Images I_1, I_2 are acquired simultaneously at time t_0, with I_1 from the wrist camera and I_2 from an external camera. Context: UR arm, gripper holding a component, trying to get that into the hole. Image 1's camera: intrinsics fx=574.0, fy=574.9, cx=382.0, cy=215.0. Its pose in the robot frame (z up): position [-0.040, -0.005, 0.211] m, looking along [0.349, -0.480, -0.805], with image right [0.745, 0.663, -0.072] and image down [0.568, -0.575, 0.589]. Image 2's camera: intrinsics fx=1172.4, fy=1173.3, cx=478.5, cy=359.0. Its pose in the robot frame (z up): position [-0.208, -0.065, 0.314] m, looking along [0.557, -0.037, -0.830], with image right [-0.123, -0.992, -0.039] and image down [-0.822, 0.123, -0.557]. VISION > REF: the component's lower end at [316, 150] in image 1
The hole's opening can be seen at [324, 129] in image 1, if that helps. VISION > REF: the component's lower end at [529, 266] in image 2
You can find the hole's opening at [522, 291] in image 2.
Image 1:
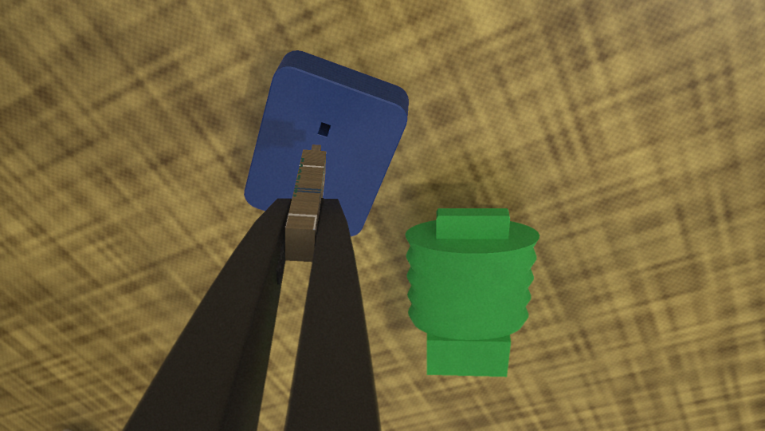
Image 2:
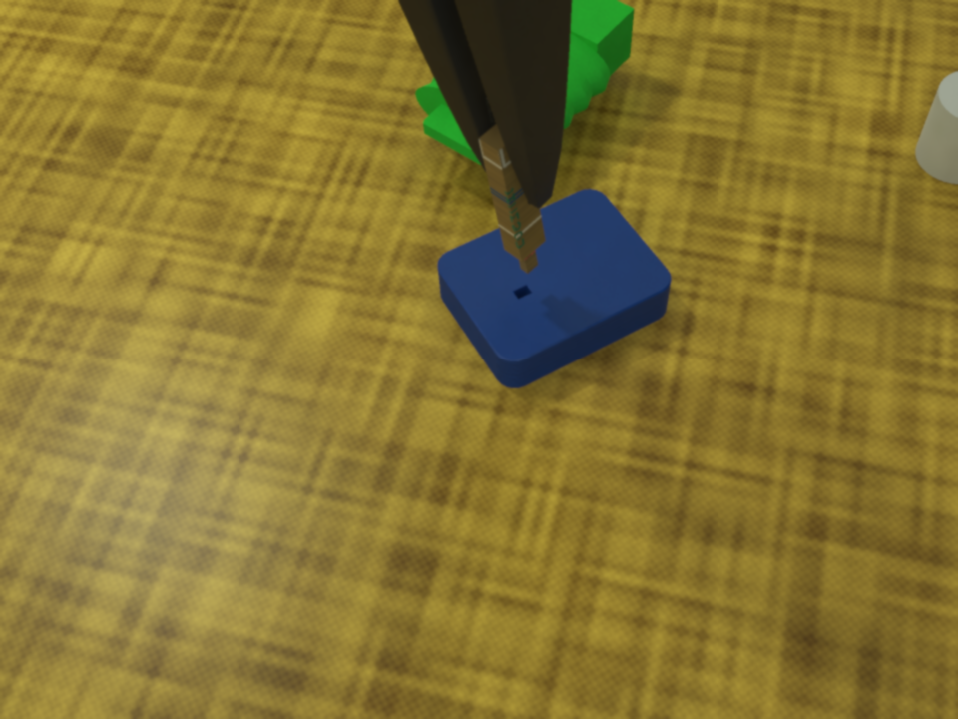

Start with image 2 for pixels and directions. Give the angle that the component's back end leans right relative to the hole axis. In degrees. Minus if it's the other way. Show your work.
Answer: Tip at [529, 266]
30 mm back along its center line: [514, 196]
If it were straight, that would be at [529, 195]
The difference has a component of 14.3 px left
At about 3.83 px/mm, that's 14.3 / 3.83 = 3.7 mm
Its back end leans asin(3.7 / 30) = 7° that way, so its tip points right
Answer: -7
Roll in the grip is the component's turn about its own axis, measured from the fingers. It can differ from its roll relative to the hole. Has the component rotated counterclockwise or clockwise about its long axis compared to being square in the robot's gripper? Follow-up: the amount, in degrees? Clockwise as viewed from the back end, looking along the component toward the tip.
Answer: 4° clockwise
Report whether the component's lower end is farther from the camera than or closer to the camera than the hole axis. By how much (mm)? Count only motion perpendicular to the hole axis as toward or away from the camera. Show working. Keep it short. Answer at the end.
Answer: Image 2: tip at [529, 266], hole at [522, 291]
Image 1: tip at [316, 150], hole at [324, 129]
Let g be the gap along the axis, d the offset away from image 2's camera, and s the offset to the right in image 2
s ≈ 2.1 mm
In image 2 it looks 6.9 mm out along the axis: 0.6 g + 0.8 d = 6.9
In image 1 it looks -0.2 mm across the axis (right is positive): 0.86 d - 0.5 s = -0.2
Solving: g = 10.2 mm, d = 1.0 mm
Answer: 1.0 mm farther
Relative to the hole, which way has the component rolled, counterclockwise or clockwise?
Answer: Counterclockwise
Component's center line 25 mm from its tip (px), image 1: [310, 188]
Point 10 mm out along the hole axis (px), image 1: [319, 144]
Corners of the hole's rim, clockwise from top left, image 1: [321, 122], [330, 125], [326, 137], [317, 134]
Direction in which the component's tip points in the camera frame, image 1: [-0.02, -0.52, 0.85]
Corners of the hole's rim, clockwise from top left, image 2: [512, 291], [526, 284], [532, 292], [518, 298]
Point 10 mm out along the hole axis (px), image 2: [522, 270]
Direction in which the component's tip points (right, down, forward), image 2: [0.16, 0.55, 0.82]
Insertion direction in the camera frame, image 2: [0.04, 0.56, 0.83]
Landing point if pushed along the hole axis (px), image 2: [529, 288]
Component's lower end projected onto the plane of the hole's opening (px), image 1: [321, 135]
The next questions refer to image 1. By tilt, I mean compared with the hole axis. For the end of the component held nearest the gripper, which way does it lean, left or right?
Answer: right
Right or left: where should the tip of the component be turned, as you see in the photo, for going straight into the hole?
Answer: right
